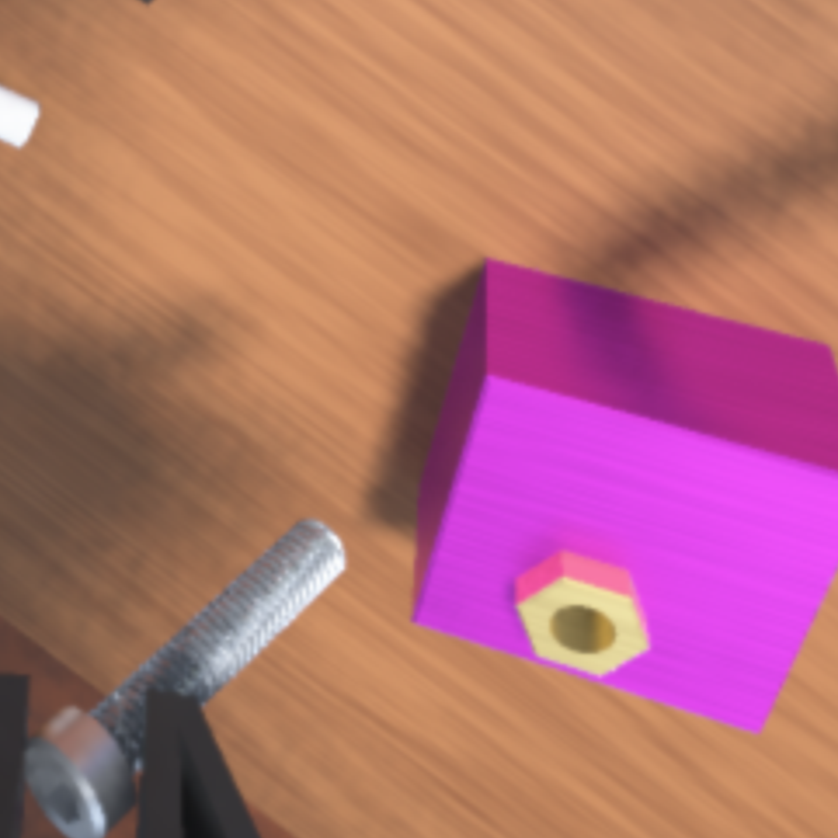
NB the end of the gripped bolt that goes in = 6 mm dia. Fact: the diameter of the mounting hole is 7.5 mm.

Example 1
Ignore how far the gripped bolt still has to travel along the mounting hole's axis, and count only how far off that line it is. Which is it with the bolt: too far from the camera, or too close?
Too close to the camera, 34.8 mm.
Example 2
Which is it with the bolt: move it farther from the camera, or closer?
Move it farther from the camera, 34.8 mm.
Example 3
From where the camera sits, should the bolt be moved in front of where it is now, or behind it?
behind
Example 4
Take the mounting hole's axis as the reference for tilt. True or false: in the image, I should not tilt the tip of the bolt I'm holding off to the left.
False
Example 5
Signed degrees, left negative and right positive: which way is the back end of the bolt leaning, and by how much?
-29°
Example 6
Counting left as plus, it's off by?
26.9 mm
